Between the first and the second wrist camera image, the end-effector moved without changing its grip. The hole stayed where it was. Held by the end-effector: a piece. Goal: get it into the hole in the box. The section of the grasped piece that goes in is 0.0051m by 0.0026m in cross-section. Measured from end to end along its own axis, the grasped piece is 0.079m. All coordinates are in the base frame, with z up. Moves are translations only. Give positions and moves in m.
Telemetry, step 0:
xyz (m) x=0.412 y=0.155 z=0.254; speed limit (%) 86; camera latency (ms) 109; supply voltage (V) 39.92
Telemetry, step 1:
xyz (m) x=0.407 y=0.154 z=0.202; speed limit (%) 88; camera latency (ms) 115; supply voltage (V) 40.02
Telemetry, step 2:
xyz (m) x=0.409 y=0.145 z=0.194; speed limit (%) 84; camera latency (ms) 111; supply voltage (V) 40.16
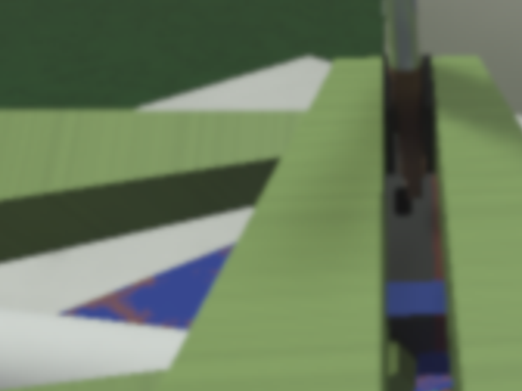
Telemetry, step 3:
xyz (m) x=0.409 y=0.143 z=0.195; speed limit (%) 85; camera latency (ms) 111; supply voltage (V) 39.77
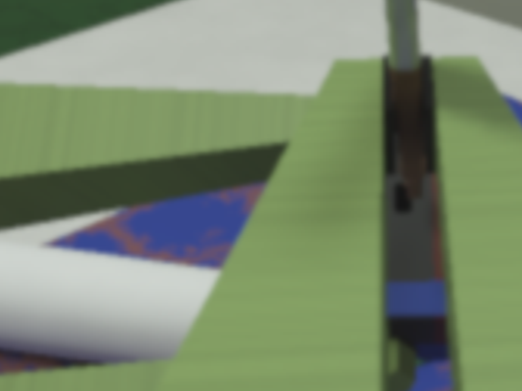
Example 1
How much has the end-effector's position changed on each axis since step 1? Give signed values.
x=0.002 y=-0.011 z=-0.007
